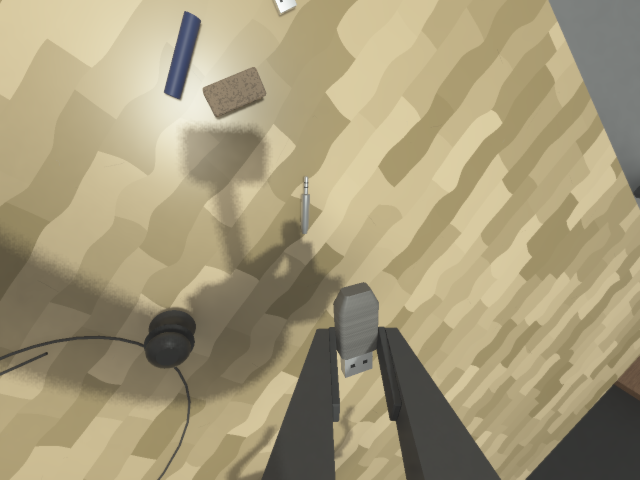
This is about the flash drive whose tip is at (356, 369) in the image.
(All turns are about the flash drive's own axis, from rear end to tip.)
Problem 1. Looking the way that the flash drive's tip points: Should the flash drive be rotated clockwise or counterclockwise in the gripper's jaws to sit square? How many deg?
clockwise, 19°

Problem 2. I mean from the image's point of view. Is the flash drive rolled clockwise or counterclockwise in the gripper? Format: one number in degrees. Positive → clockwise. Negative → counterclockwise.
-19

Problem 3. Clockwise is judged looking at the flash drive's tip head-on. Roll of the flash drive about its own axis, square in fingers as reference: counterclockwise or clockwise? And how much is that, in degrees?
clockwise, 19°
